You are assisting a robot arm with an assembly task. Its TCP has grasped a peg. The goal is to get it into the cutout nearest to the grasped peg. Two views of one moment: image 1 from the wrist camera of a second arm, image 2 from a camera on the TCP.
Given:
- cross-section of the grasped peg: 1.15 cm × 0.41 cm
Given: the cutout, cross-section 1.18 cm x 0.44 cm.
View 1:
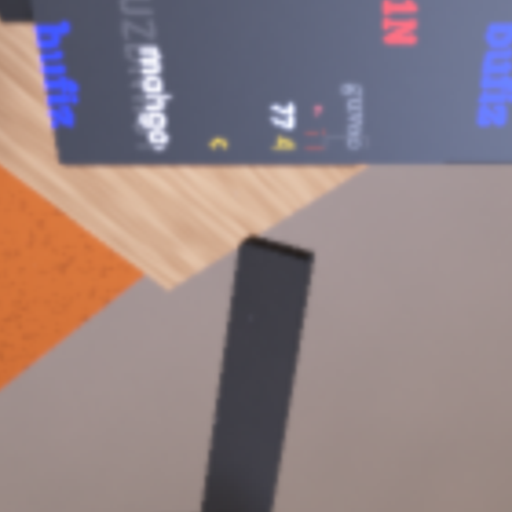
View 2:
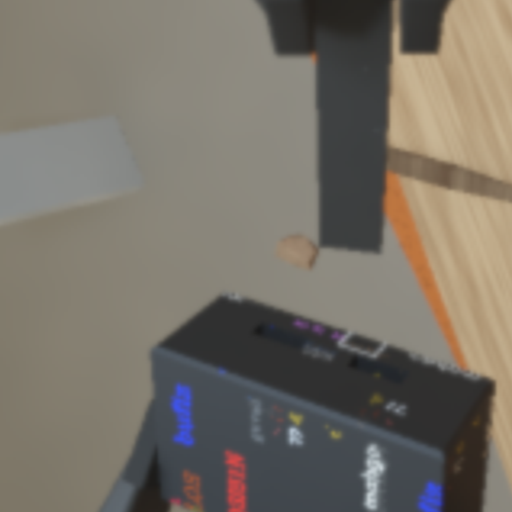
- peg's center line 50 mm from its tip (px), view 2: [354, 25]
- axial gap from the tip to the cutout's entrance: 26 mm
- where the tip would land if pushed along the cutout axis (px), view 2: [348, 359]
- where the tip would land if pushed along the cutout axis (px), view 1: [272, 104]
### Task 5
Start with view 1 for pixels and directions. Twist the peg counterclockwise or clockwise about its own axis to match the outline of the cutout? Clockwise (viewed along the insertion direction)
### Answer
clockwise
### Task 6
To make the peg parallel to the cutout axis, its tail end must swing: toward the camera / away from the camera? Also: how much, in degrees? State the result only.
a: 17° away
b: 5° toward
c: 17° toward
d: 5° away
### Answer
a
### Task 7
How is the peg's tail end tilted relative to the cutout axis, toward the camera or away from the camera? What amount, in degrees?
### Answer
toward, 17°
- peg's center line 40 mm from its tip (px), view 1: [243, 465]
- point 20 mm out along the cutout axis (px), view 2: [381, 280]
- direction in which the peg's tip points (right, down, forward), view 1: [0.15, -0.95, -0.28]
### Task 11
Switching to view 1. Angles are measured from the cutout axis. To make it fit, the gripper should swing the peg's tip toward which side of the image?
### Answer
Left
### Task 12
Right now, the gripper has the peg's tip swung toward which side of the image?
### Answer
Right
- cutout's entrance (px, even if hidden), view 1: [228, 104]
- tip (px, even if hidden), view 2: [351, 243]
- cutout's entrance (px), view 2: [378, 368]
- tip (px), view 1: [277, 245]
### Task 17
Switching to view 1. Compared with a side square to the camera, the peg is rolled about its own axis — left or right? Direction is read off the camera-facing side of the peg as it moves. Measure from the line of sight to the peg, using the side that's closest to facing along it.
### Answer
left
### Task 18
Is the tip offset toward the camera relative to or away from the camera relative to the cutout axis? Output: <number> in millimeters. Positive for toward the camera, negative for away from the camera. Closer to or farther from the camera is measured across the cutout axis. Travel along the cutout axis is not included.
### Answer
1
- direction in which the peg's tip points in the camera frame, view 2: [-0.02, 0.71, 0.70]
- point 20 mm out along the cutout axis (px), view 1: [234, 214]
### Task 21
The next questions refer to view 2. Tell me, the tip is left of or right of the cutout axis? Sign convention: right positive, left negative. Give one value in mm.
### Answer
-6
